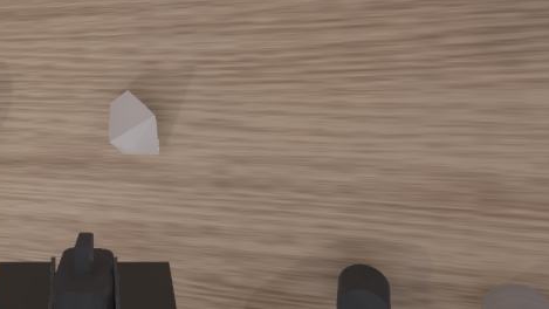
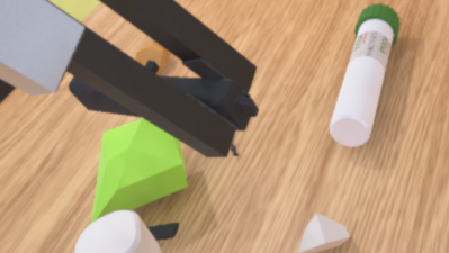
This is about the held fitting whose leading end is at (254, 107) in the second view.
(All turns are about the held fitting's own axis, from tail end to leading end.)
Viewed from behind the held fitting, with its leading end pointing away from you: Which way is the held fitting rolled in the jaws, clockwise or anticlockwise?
anticlockwise
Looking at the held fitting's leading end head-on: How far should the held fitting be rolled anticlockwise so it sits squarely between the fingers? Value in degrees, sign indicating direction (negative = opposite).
+7.4
